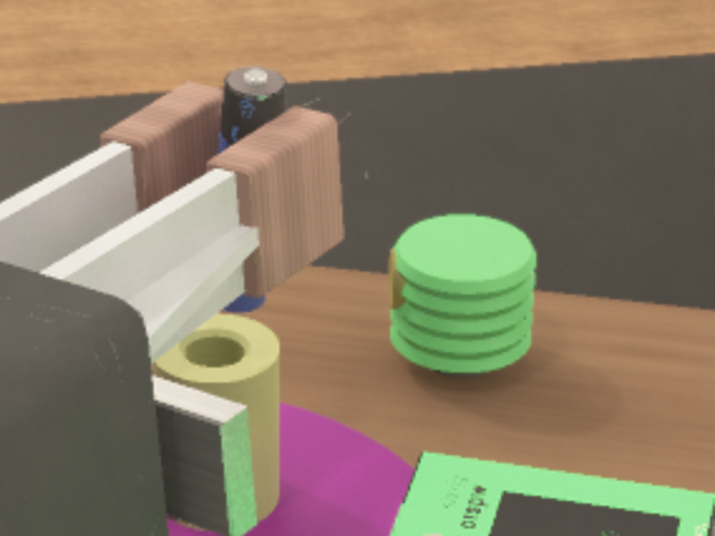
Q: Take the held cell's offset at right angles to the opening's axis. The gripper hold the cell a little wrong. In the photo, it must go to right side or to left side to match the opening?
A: Left side

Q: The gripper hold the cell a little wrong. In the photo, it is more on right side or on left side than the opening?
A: Right side

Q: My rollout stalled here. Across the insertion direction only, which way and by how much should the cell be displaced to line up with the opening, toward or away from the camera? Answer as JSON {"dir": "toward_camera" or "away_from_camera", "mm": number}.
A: {"dir": "away_from_camera", "mm": 3}

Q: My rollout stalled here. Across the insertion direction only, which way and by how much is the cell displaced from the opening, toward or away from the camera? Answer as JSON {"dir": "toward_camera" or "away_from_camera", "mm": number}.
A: {"dir": "toward_camera", "mm": 3}

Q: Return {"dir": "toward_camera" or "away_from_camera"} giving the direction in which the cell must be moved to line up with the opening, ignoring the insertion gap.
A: {"dir": "away_from_camera"}

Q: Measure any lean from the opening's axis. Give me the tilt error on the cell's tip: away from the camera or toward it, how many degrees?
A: Away from the camera, 3°

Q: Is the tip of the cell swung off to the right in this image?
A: No.

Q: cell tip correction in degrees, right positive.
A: 5

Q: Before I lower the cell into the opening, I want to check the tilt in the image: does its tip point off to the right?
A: No
